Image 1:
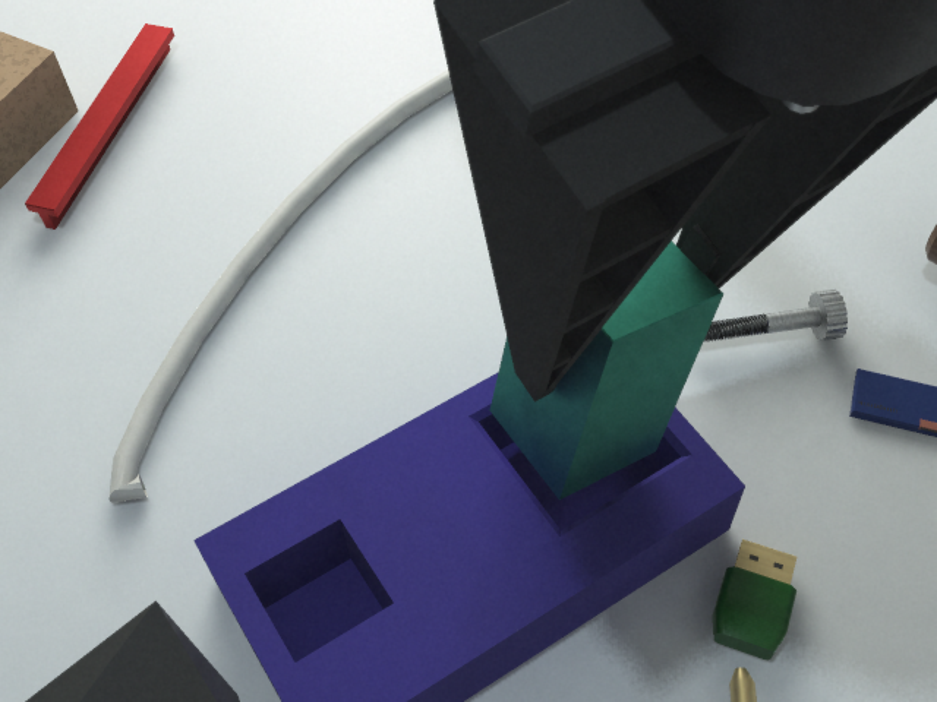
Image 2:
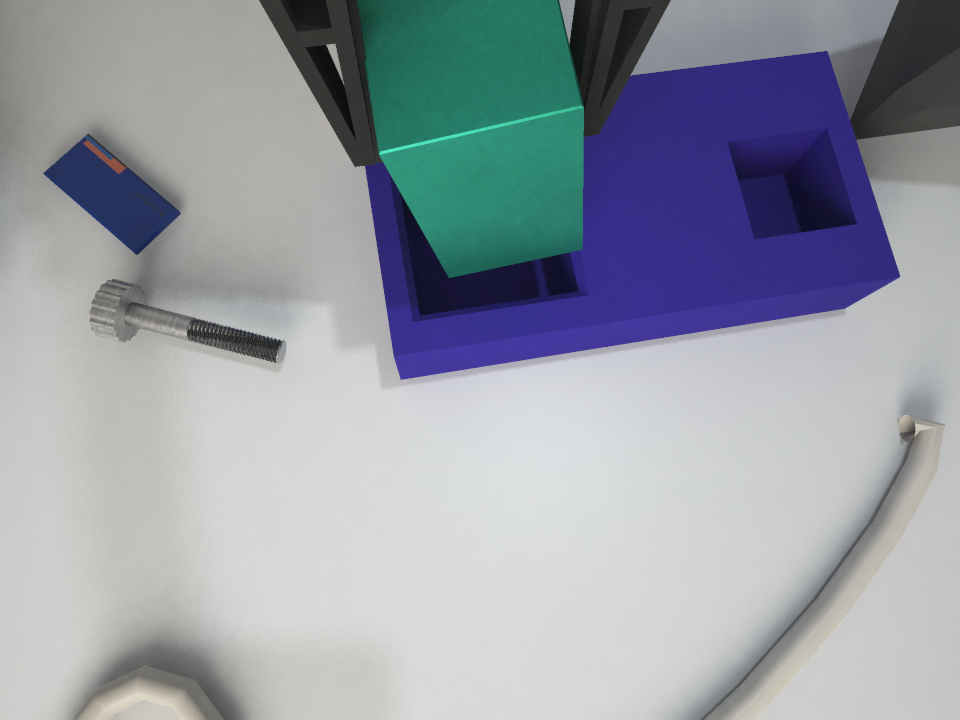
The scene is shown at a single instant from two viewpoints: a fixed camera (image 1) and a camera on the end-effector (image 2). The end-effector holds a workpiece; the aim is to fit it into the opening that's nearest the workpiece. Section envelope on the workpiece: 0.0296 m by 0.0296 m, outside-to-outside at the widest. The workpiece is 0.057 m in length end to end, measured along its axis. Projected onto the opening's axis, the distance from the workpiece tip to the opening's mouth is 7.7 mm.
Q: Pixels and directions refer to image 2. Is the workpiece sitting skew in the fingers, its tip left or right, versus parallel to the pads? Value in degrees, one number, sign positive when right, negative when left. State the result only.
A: +10

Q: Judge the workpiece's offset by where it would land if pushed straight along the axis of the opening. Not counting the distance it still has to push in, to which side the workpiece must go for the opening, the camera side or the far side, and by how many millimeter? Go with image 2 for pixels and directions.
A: To the camera side, 2.7 mm.

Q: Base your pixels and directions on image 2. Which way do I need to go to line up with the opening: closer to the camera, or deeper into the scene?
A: Closer to the camera.
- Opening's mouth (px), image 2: (486, 225)
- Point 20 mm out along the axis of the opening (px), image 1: (583, 392)
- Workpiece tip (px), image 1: (572, 431)
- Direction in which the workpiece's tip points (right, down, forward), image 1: [-0.13, 0.64, 0.76]
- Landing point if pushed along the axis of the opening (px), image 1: (570, 447)
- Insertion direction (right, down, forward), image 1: [0.02, 0.56, 0.83]
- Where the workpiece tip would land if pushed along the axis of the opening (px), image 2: (500, 217)

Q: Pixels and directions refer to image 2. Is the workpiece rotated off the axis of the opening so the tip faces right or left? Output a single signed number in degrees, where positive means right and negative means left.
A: +10
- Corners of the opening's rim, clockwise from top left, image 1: (478, 418), (594, 352), (682, 453), (561, 527)
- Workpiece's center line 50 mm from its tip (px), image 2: (469, 68)
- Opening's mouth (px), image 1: (578, 435)
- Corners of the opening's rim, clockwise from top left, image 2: (395, 164), (548, 144), (579, 288), (419, 313)

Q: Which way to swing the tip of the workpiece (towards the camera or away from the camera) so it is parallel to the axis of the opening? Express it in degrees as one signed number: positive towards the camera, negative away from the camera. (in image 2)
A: +3

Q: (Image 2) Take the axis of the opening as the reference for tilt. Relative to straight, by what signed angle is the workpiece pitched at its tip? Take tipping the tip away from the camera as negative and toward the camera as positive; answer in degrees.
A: -3°
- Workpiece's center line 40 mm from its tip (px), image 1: (607, 323)
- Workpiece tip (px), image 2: (503, 202)
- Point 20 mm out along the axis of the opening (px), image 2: (491, 185)

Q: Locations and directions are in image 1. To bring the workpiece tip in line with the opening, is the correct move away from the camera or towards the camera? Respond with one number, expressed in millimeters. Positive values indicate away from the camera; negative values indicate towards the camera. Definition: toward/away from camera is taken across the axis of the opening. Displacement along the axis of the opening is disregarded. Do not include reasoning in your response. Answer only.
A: +3.6

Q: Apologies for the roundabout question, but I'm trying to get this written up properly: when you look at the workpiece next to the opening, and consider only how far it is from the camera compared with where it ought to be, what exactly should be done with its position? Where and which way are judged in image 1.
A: Move it farther from the camera

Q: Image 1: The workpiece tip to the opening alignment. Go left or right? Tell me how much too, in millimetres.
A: Right, 1.7 mm

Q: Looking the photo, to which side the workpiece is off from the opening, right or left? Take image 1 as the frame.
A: Left
